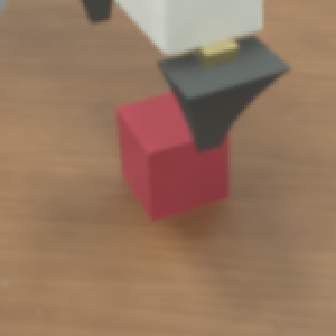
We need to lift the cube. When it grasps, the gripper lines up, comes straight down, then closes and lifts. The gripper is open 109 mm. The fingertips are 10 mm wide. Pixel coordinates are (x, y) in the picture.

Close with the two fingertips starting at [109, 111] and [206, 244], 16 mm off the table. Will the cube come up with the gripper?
Yes.
